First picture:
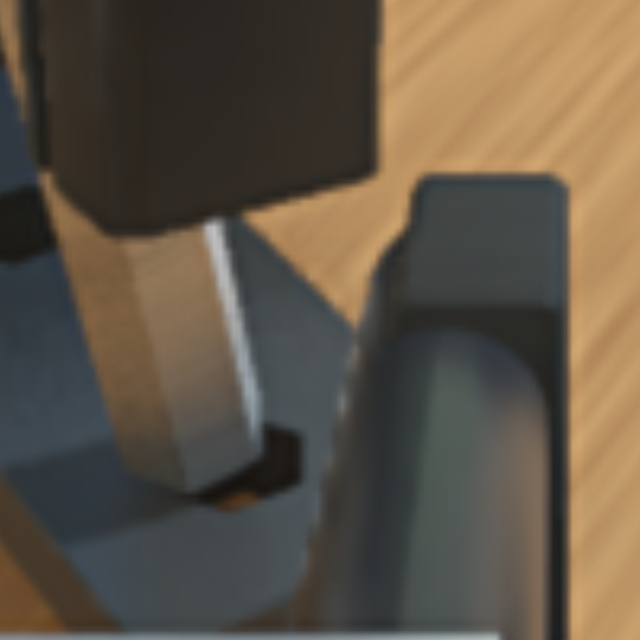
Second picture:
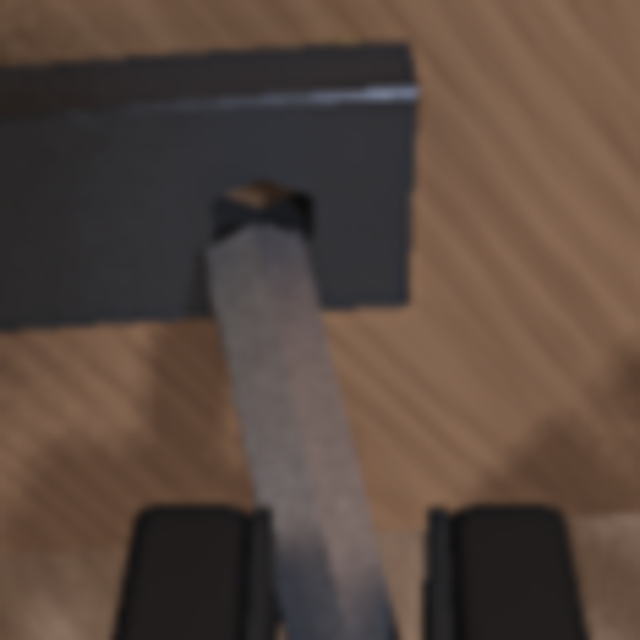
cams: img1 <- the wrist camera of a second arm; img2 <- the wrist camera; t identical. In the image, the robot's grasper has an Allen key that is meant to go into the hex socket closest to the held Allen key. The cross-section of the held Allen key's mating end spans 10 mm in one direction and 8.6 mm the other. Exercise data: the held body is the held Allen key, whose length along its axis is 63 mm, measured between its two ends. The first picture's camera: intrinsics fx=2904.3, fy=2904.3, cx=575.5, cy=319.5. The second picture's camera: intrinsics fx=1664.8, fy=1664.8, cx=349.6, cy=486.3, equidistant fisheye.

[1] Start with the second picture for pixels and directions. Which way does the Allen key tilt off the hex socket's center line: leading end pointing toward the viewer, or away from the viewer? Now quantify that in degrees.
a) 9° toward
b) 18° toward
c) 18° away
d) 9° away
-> a

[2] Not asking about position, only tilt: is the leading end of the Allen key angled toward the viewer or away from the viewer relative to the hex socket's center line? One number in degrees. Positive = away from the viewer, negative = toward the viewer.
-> -9

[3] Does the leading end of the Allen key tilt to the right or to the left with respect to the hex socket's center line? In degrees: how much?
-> 7° left

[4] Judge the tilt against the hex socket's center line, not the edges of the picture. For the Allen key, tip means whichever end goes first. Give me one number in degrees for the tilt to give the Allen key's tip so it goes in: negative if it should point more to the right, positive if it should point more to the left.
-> -7°

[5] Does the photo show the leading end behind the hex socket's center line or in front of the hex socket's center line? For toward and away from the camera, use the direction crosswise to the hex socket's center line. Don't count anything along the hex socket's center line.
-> Behind

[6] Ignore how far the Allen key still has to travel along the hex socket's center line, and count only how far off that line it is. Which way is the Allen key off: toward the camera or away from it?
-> Away from the camera, 2.0 mm.
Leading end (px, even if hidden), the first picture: (194, 440)
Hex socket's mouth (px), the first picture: (232, 462)
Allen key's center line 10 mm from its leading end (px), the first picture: (167, 337)
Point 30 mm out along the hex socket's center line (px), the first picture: (189, 68)
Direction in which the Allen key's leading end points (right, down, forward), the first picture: [0.07, 0.68, 0.73]
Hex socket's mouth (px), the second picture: (263, 220)
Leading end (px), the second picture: (253, 252)
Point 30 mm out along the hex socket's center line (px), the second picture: (282, 490)
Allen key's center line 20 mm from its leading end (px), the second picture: (296, 443)
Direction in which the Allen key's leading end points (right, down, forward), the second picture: [-0.21, -0.87, 0.44]
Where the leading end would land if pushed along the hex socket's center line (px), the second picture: (252, 237)
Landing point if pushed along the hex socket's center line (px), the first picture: (196, 464)

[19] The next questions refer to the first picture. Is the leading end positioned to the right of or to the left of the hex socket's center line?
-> Left
